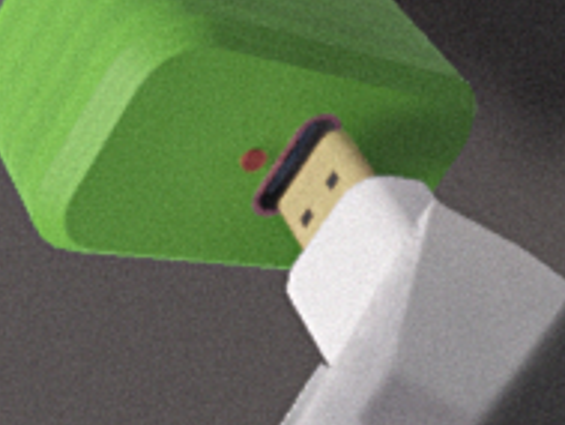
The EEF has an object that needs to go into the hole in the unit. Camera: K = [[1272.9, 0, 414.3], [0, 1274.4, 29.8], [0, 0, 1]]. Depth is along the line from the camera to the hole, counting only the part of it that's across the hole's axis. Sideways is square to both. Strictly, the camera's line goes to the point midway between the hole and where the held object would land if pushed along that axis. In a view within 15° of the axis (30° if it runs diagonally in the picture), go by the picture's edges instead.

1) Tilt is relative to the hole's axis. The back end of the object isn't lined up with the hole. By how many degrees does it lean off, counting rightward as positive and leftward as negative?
-2.3°

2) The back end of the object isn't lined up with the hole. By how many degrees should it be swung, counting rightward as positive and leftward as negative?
+2.3°

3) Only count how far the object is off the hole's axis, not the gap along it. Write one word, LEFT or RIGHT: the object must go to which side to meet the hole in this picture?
LEFT

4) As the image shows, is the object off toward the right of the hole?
Yes

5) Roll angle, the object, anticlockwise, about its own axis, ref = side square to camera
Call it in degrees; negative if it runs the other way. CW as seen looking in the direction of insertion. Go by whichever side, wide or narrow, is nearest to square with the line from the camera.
34.7

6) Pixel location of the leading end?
x=312, y=170

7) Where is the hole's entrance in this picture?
x=296, y=165

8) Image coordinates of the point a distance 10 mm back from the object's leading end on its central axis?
x=374, y=266

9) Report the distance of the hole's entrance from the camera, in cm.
9.7 cm

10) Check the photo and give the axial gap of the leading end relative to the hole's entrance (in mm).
1.3

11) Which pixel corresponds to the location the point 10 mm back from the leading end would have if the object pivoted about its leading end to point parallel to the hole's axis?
x=379, y=262

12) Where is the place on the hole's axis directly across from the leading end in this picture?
x=304, y=177

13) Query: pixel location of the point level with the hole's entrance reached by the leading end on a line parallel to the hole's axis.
x=304, y=158
